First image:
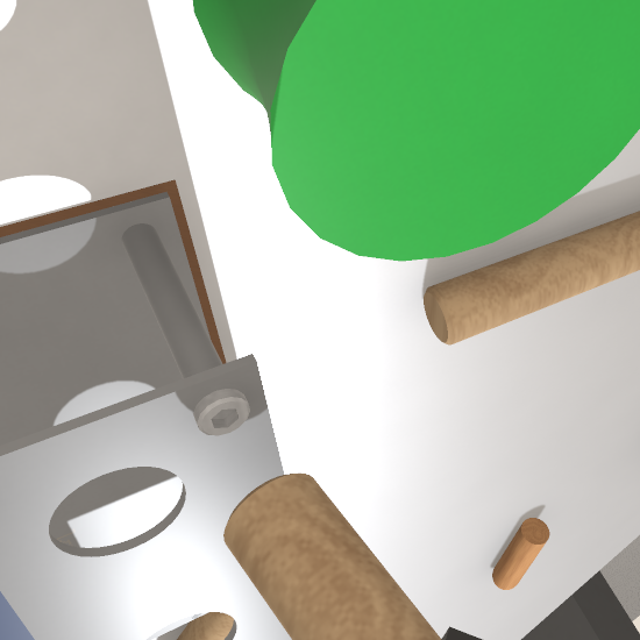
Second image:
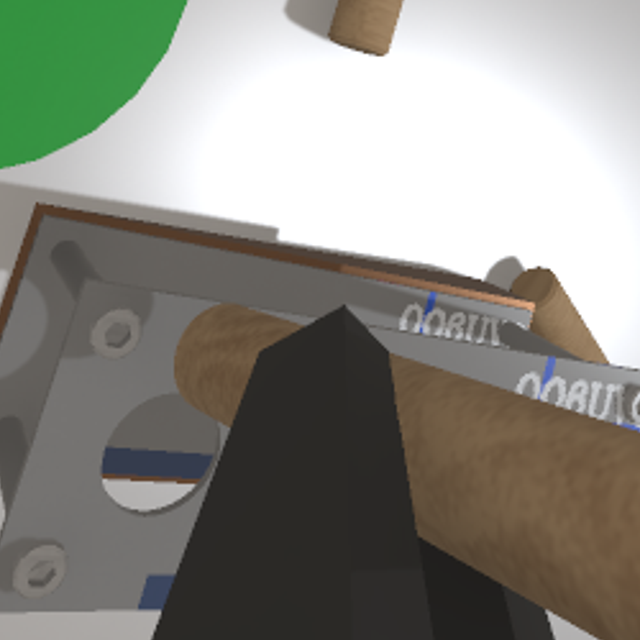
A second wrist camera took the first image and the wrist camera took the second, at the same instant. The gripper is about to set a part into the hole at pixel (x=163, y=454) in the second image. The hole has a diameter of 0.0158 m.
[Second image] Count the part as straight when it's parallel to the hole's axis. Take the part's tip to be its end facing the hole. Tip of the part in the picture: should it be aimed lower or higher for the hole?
higher
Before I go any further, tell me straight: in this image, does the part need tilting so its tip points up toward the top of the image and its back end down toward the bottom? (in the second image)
Yes
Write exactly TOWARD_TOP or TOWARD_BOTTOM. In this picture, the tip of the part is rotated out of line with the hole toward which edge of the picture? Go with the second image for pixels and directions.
TOWARD_BOTTOM
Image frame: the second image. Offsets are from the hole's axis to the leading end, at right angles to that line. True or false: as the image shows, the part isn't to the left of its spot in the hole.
True
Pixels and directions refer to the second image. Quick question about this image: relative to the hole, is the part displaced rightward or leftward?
It's displaced rightward.
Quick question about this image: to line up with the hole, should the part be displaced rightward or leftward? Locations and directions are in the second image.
It should be displaced leftward.
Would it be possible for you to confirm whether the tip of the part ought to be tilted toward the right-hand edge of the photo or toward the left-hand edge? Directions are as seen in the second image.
It ought to be tilted toward the right-hand edge.
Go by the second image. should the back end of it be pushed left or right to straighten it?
left
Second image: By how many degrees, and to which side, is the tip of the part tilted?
8° to the left
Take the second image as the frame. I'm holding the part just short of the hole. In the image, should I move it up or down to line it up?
down
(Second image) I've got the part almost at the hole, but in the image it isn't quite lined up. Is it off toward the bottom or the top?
top
